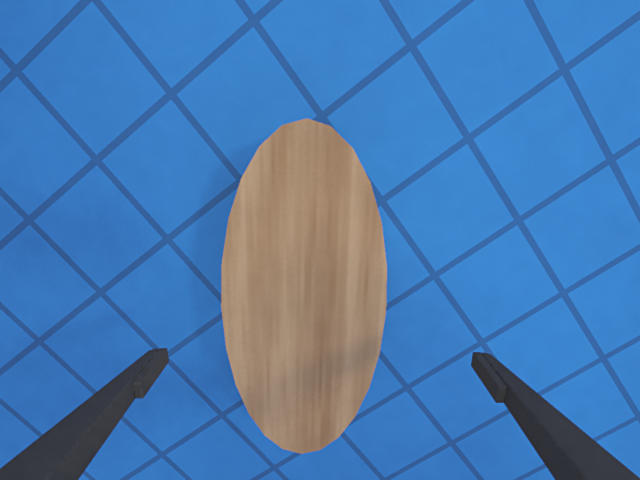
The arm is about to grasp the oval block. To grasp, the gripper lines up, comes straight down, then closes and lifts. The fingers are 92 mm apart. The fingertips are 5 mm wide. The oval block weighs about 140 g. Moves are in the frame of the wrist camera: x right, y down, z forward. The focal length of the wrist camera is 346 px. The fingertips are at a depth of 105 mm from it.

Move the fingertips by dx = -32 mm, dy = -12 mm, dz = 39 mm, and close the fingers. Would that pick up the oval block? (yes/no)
no

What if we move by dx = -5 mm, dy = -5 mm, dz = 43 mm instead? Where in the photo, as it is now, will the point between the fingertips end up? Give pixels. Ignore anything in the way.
(308, 310)

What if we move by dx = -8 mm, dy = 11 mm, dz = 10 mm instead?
(296, 381)

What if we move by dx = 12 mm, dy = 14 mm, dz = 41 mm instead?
(347, 356)

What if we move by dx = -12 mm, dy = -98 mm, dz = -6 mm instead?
(277, 19)
